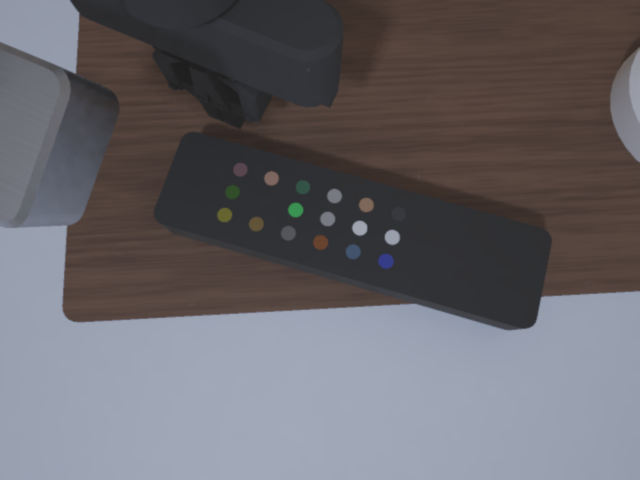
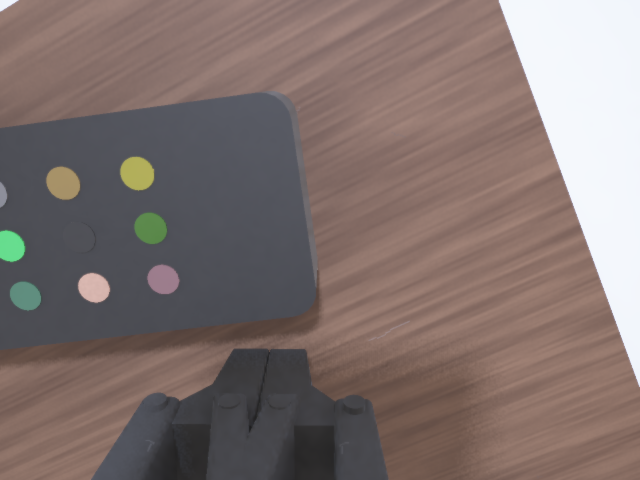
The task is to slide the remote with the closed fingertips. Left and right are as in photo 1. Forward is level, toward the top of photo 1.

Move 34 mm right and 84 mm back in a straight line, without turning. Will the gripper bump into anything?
Yes.
